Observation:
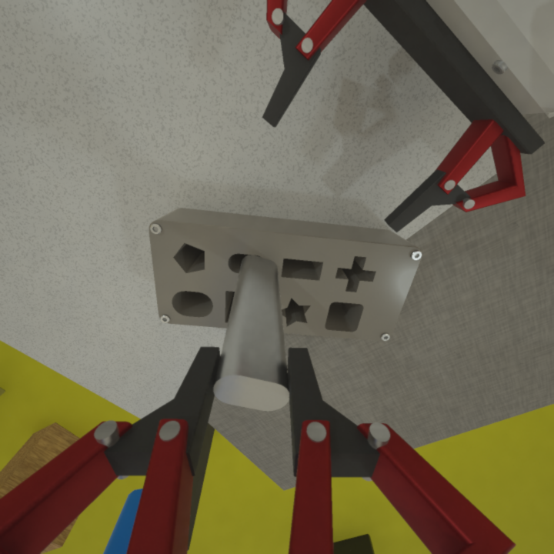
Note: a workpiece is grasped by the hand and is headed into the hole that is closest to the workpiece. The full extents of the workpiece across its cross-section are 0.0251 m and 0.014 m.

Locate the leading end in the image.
(259, 266)

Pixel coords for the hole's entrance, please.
(246, 264)

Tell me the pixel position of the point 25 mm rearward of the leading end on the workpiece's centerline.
(258, 284)

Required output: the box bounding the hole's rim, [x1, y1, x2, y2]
[228, 253, 265, 274]

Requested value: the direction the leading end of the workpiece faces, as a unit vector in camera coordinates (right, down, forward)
[-0.03, -0.46, 0.89]

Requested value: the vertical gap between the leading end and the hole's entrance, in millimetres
0.7 mm

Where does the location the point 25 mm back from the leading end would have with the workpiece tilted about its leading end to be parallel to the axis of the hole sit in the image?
(257, 283)

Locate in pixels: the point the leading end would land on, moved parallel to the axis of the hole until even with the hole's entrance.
(259, 266)

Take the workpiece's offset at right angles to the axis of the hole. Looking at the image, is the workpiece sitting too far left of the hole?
No

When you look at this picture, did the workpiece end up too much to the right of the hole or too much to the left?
right

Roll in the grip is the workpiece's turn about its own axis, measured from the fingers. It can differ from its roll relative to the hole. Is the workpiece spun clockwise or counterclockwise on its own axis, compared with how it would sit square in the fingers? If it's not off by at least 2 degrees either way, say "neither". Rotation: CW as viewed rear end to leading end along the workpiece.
Clockwise

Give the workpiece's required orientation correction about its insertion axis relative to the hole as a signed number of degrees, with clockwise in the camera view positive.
-13°
